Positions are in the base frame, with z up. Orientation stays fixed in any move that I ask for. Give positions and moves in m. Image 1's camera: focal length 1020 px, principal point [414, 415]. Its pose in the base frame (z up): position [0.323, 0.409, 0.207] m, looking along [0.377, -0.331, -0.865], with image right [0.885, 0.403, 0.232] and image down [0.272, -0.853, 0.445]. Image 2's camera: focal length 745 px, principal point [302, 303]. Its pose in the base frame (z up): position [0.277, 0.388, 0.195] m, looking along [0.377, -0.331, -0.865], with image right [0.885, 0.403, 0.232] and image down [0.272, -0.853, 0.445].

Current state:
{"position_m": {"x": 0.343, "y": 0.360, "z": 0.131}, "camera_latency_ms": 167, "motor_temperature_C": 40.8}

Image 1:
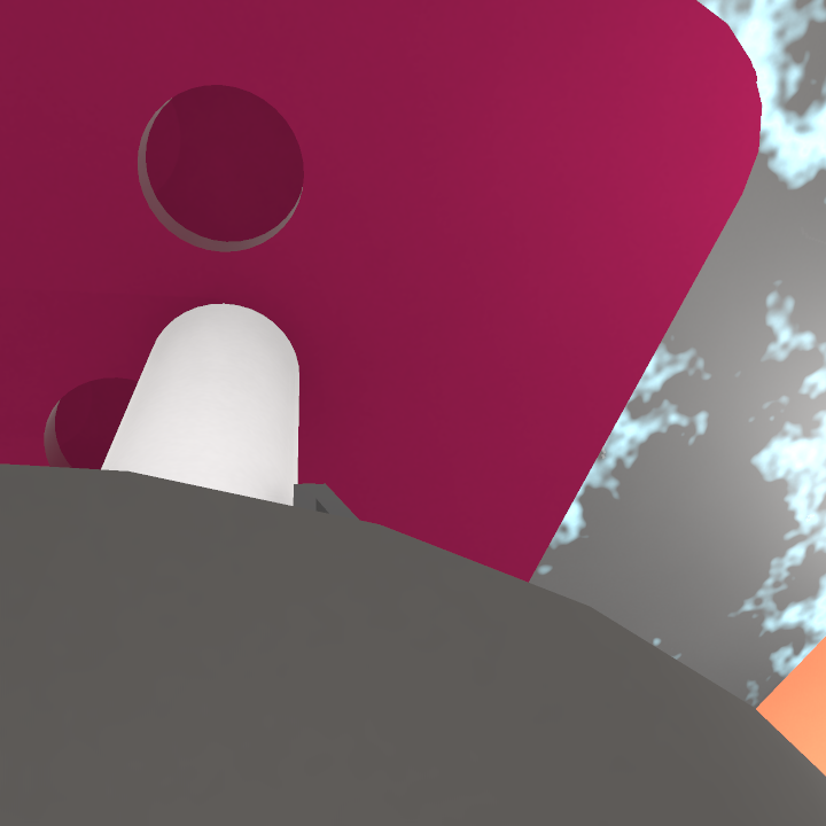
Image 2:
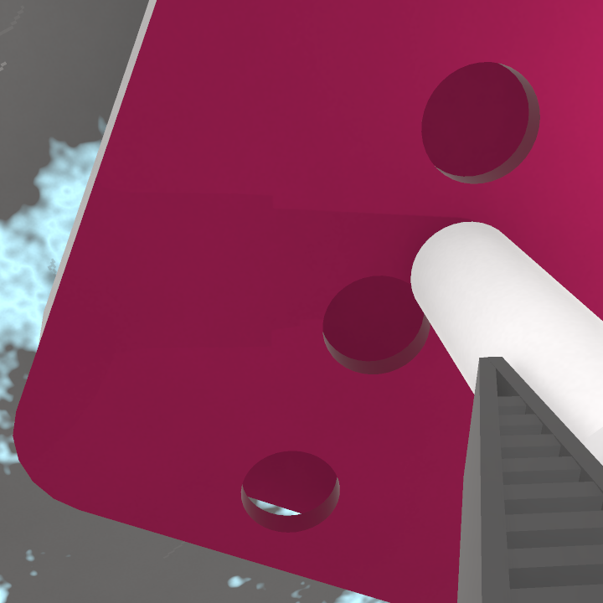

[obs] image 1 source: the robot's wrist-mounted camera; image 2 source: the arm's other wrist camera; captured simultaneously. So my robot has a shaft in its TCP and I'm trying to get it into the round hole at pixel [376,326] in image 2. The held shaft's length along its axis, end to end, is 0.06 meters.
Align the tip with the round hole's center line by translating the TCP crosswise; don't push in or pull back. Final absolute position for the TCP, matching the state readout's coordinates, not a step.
{"x": 0.334, "y": 0.345, "z": 0.129}

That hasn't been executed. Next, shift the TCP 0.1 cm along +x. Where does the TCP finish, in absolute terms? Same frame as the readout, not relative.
{"x": 0.344, "y": 0.360, "z": 0.131}
